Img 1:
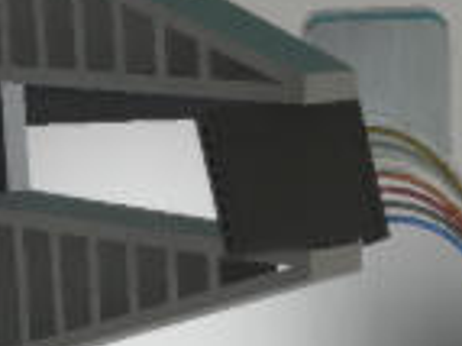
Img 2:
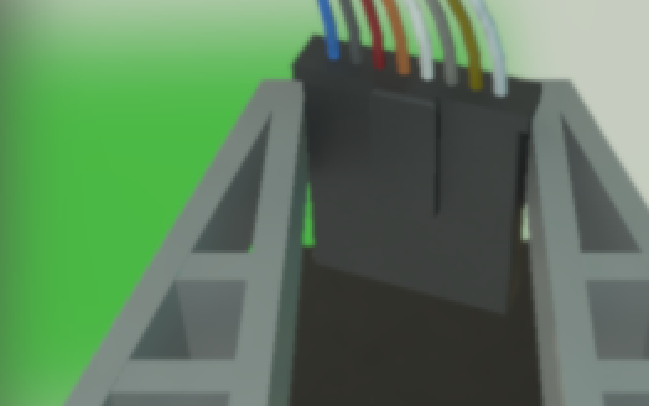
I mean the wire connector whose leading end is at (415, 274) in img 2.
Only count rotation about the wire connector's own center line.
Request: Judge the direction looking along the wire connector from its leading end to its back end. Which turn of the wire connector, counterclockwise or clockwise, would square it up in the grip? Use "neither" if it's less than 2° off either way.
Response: Clockwise
